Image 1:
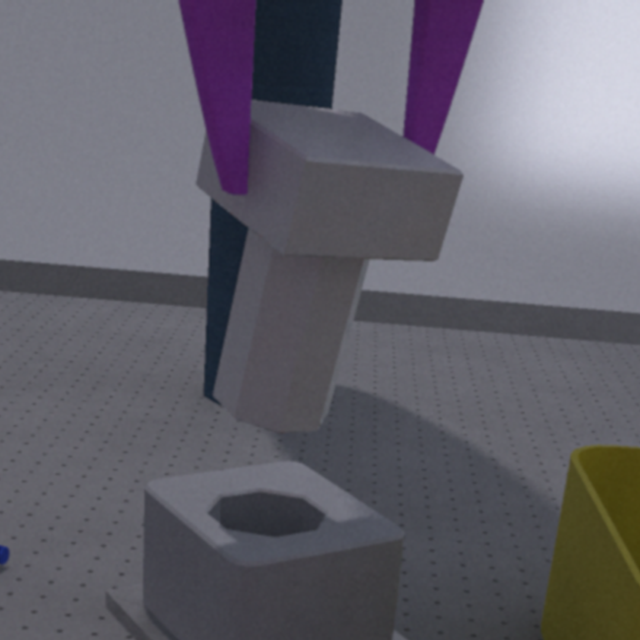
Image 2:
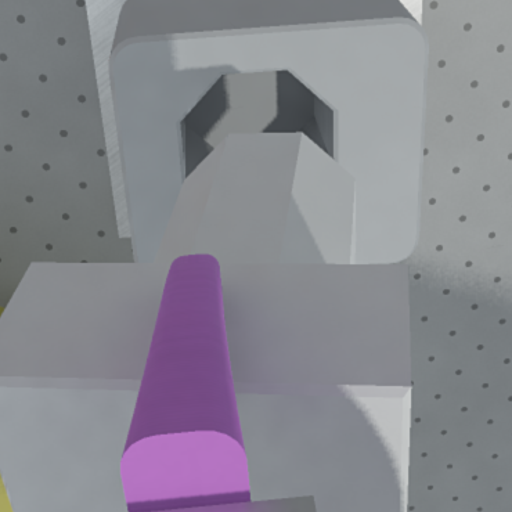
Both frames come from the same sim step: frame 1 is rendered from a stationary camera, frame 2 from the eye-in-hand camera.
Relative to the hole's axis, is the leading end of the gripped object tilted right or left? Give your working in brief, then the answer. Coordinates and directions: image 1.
Leading end at (270, 407)
50 mm back along its center line: (303, 269)
If it were straight, that would be at (279, 261)
The difference has a component of 24.8 px right
At about 3.06 px/mm, that's 24.8 / 3.06 = 8.1 mm
Its rear end leans asin(8.1 / 50) = 9° that way, so its leading end points left
Answer: left
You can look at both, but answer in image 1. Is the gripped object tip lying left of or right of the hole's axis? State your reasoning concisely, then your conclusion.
Leading end at (270, 407), hole at (267, 511)
Gap along the axis ≈ 39.3 mm
Pushed straight in, it lands at (263, 511)
Its miss has a component of 3.4 px left
Scale that way ≈ 2.78 px/mm
Offset = 3.4 / 2.78 = 1.2 mm
Answer: left
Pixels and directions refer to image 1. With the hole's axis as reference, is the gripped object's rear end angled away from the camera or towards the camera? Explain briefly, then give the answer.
If it were straight, the gripped object would be seen about 72° from end-on
It's seen about 65° from end-on
Its rear end leans 72 - 65 = 7° towards the camera, so its leading end points away from the camera
Answer: towards
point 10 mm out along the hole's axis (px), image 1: (268, 485)
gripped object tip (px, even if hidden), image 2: (271, 207)
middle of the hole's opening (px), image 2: (258, 147)
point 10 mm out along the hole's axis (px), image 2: (261, 162)
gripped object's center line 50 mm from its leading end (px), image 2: (242, 345)
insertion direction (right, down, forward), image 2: [-0.05, -0.52, 0.85]
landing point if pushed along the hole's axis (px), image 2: (258, 143)
